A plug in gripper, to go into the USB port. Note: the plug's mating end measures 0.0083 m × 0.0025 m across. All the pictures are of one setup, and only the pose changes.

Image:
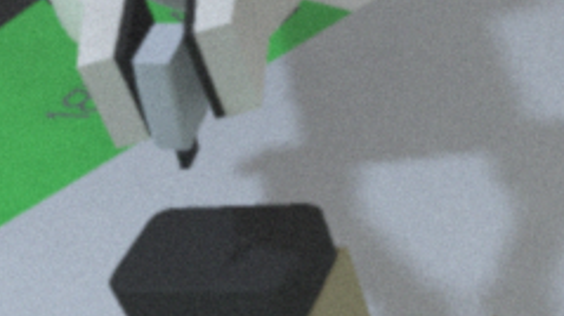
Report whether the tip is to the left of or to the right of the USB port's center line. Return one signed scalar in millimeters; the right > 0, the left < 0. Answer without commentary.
-2.6
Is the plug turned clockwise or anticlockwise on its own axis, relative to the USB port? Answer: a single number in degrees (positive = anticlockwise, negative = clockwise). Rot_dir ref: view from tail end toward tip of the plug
7
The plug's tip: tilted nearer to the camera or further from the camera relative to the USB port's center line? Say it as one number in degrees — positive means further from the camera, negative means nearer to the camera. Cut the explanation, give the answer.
7
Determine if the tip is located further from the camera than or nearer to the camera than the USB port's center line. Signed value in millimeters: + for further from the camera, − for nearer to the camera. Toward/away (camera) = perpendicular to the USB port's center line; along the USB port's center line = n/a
-3.1
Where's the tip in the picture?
(190, 158)
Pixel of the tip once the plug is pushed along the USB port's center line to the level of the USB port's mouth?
(234, 260)
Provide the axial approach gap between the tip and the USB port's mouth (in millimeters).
25.9

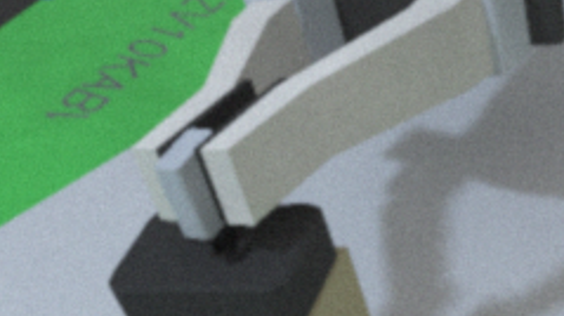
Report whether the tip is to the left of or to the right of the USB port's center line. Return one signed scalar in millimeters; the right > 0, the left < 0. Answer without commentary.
-2.5
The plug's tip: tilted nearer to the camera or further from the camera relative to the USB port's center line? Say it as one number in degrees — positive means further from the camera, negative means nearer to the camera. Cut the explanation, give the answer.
1
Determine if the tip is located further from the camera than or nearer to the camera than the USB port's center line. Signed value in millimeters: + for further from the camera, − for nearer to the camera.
3.9
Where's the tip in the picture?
(227, 243)
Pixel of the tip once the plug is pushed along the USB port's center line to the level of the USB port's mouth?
(227, 244)
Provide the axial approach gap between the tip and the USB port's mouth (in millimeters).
0.3

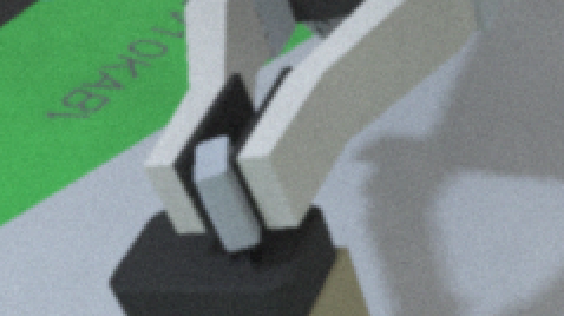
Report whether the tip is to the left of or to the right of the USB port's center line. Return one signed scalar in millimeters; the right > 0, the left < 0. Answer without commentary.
2.6
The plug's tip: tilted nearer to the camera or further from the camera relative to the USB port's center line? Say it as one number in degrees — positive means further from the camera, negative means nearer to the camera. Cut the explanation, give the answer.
0
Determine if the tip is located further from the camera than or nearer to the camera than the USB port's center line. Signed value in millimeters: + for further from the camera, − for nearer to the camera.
-4.8
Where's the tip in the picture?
(256, 254)
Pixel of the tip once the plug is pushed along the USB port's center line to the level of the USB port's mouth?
(257, 255)
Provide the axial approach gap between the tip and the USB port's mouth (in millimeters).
0.4

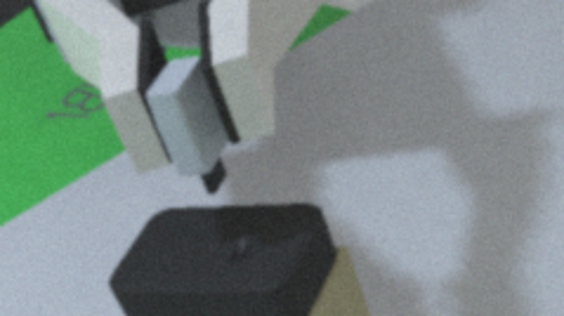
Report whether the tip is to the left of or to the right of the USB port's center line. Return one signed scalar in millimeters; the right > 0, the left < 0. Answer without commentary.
0.7
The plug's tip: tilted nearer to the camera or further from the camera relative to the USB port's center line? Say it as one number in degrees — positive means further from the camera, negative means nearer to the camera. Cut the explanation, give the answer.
-1
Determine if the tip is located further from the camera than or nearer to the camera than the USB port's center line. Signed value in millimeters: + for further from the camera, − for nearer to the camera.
2.0
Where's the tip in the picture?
(217, 184)
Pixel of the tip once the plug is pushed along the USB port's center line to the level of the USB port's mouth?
(242, 243)
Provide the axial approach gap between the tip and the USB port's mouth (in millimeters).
15.6

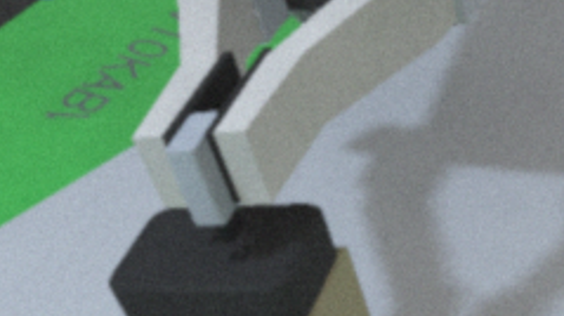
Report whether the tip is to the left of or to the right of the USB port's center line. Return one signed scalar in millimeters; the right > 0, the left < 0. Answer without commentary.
0.0
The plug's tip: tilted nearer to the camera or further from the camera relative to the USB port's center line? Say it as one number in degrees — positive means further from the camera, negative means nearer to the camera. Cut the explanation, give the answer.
0
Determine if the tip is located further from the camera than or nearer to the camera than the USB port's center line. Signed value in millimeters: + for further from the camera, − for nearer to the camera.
0.0
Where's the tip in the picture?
(234, 231)
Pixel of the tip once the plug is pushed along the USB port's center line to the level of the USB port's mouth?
(241, 248)
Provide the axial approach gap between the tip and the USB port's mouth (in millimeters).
4.7

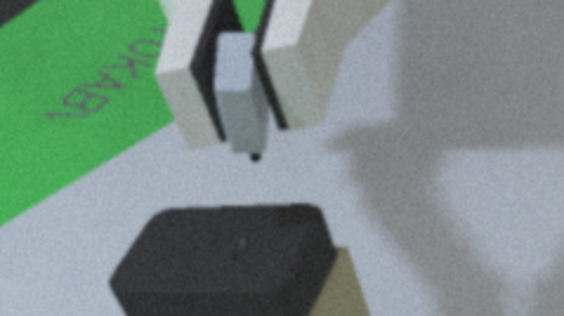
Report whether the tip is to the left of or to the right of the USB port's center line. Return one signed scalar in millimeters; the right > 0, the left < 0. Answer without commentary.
11.3
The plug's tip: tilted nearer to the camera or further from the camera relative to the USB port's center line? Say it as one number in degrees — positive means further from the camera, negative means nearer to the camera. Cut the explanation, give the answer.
23
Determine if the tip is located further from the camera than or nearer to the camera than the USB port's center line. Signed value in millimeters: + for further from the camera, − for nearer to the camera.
3.4
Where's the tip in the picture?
(256, 147)
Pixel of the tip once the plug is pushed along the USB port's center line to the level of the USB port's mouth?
(285, 223)
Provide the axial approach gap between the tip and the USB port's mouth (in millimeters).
19.5
